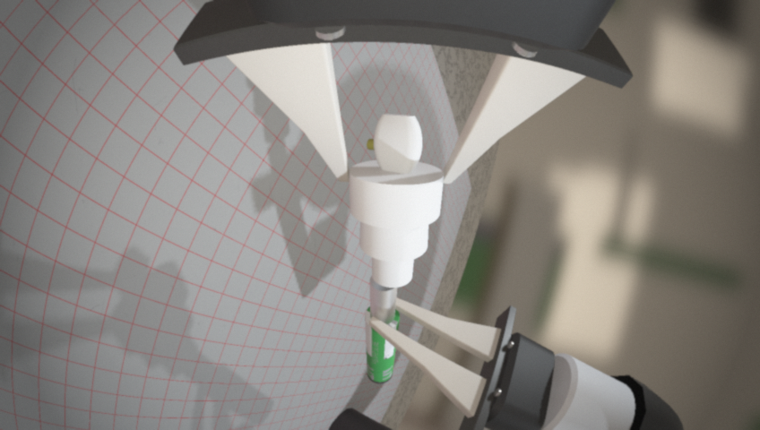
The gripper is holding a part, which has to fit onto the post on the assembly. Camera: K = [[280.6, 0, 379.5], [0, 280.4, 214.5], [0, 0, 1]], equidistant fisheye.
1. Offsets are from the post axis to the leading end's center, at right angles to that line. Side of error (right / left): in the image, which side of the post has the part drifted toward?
Right
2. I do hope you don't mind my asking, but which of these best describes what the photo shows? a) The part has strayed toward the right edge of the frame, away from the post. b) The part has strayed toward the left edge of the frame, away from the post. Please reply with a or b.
a
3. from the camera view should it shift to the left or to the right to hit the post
to the left
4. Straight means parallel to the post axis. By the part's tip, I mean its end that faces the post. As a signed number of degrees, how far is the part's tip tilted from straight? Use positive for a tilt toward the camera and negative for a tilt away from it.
+9°
